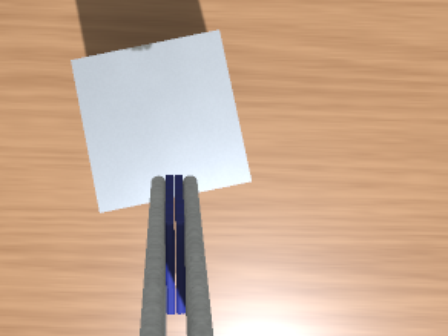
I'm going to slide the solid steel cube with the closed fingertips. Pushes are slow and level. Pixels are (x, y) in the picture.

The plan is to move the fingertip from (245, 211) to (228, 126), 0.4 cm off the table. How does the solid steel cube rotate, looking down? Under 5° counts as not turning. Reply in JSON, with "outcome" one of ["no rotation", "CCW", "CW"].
{"outcome": "CCW"}
